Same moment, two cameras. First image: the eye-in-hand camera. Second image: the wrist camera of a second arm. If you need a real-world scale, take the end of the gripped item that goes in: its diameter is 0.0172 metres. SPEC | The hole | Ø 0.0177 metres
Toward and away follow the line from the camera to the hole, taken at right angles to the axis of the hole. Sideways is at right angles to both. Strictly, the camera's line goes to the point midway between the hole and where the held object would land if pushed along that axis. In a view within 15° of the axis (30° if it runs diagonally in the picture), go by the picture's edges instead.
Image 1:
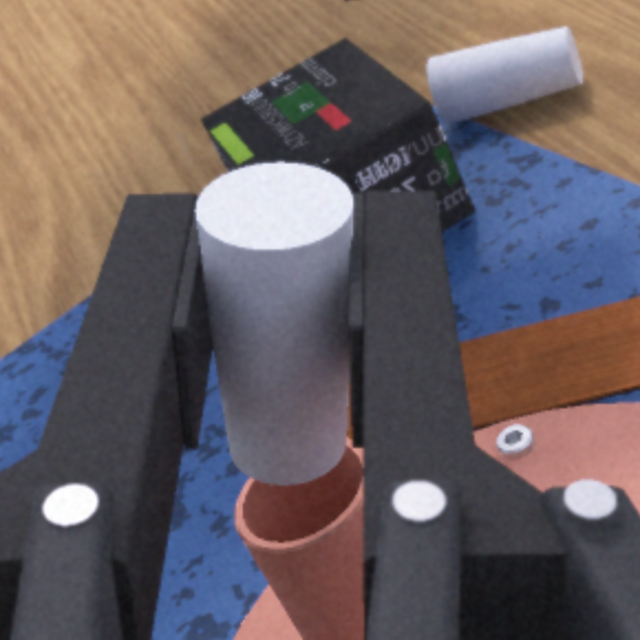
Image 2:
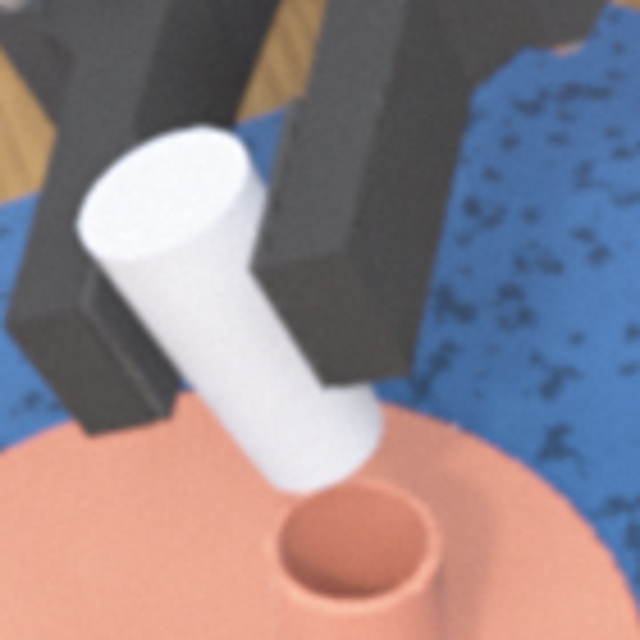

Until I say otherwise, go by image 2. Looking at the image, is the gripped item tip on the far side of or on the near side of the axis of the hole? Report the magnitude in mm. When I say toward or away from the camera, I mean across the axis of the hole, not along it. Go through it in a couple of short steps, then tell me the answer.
Image 2: tip at (321, 439), hole at (353, 542)
Image 1: tip at (287, 442), hole at (302, 490)
Let g be the gap along the axis, d the offset away from image 2's camera, and s the offset to the right in image 2
s ≈ -2.3 mm
In image 2 it looks 11.8 mm out along the axis: 0.65 g + 0.76 d + 0.01 s = 11.8
In image 1 it looks 6.1 mm out along the axis: 0.77 g - 0.63 d + 0.11 s = 6.1
Solving: g = 12.3 mm, d = 5.0 mm
Answer: 5.0 mm to the far side
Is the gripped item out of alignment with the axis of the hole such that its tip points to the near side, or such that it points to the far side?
Near side
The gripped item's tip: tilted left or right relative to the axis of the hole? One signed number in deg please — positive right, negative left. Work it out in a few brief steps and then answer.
Tip at (321, 439)
30 mm back along its center line: (195, 244)
If it were straight, that would be at (296, 237)
The difference has a component of 102.0 px left
At about 9.95 px/mm, that's 102.0 / 9.95 = 10.3 mm
Its upper end leans asin(10.3 / 30) = 20° that way, so its tip points right
Answer: 20
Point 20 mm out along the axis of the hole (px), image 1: (242, 384)
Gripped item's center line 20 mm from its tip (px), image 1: (281, 319)
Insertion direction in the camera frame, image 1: [0.36, 0.81, 0.46]
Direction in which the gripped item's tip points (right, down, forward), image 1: [0.01, 0.87, 0.50]
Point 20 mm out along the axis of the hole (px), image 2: (340, 423)
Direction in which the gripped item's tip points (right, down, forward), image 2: [0.30, 0.56, 0.77]
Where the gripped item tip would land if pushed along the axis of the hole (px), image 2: (329, 511)
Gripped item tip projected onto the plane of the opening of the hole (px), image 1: (324, 507)
